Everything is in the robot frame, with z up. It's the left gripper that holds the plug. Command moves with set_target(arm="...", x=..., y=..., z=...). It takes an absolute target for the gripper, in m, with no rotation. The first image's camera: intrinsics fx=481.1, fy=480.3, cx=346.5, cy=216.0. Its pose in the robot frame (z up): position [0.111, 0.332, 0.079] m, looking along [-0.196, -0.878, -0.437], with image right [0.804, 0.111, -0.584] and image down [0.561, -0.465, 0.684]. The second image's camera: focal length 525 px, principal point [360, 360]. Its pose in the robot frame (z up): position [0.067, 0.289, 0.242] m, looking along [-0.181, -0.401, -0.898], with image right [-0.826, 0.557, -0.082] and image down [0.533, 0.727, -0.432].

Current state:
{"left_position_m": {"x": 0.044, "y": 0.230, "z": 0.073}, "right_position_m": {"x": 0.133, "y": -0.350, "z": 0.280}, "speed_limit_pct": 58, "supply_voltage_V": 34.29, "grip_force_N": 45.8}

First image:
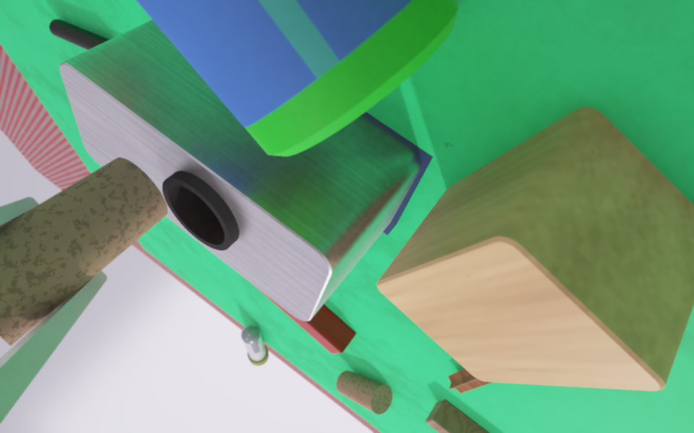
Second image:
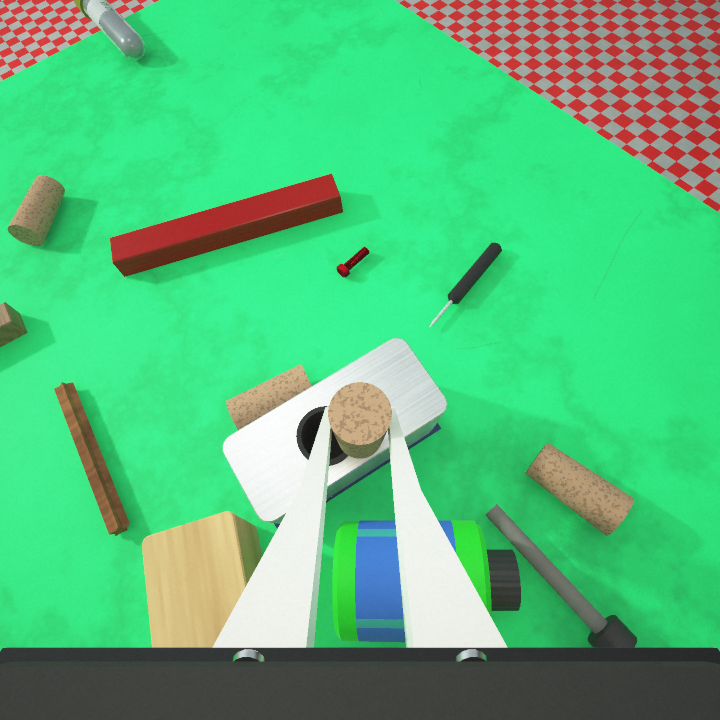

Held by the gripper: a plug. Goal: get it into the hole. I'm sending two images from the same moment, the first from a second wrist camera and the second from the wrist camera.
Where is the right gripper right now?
{"x": 0.133, "y": -0.350, "z": 0.280}
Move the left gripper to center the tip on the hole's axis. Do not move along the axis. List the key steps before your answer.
Now at {"x": 0.044, "y": 0.230, "z": 0.073}
Move by {"x": 0.010, "y": -0.009, "z": 0.001}
x: 0.044 + 0.010 = 0.054
y: 0.230 - 0.009 = 0.221
z: 0.073 + 0.001 = 0.074
Answer: set_target(arm="left", x=0.054, y=0.221, z=0.074)
